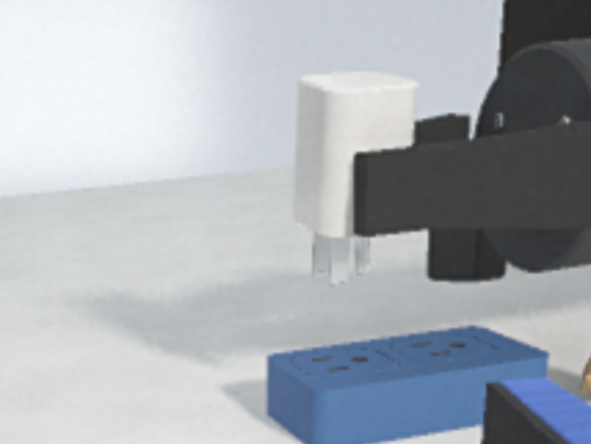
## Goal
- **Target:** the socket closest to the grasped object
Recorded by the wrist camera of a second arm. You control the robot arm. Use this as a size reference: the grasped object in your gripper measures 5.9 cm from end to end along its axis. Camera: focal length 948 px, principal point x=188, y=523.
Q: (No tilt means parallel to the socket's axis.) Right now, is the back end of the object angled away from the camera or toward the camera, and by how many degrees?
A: Toward the camera, 6.0 degrees
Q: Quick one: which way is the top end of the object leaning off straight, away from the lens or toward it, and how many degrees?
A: Toward the lens, 6.0°
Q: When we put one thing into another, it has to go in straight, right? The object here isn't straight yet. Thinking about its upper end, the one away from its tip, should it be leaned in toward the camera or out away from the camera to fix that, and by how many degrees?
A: Out away from the camera, 6.0 degrees.
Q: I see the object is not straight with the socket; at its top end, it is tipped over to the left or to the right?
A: It is tipped to the right.
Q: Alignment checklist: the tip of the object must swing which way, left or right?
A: right
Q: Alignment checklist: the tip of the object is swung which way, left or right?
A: left
